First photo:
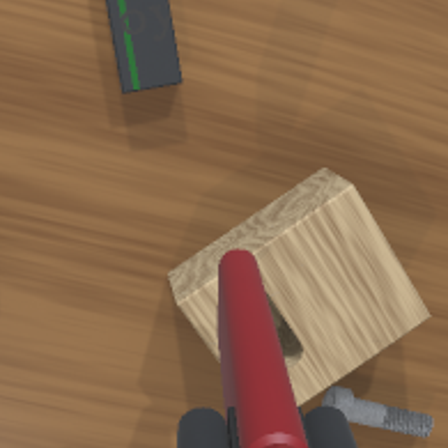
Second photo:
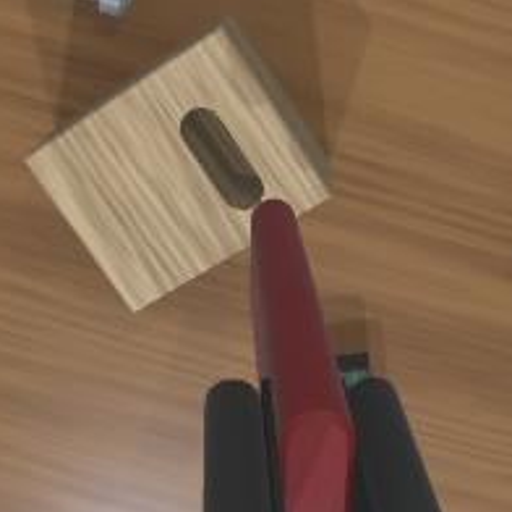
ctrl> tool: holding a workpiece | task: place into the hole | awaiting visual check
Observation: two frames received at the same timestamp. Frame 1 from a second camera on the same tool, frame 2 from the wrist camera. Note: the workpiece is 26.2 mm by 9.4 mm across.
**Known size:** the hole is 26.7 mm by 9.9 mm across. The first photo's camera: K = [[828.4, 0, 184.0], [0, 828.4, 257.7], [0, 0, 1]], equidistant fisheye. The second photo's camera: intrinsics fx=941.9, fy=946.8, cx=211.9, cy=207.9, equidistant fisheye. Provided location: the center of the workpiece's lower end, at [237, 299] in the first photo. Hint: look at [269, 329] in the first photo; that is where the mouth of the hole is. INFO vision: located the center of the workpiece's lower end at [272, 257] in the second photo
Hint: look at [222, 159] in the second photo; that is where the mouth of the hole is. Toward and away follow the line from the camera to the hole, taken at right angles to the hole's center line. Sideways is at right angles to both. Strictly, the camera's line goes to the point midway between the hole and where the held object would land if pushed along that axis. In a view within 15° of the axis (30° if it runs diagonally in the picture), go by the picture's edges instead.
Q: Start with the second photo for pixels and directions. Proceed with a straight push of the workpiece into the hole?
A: Not yet. Swing the workpiece's tail end 6 degrees to the left and 3 degrees further from the camera, pivoting on its tip. Twist it 34 degrees anticlockwise, as seen from its tail end. Move the workpiece 15.3 mm to the left and 12.5 mm nearer to the camera. Then push it straight in.
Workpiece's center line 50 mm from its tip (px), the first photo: [253, 391]
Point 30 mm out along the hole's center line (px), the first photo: [294, 371]
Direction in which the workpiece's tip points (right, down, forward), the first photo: [0.00, -0.29, 0.96]
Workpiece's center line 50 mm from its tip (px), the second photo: [290, 362]
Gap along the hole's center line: 20.1 mm
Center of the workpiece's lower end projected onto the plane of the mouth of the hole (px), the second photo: [276, 225]
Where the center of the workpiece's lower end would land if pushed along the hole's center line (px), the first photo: [224, 276]
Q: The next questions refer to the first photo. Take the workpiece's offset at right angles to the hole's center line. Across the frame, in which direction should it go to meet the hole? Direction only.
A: right
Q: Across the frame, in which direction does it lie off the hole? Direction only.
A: left
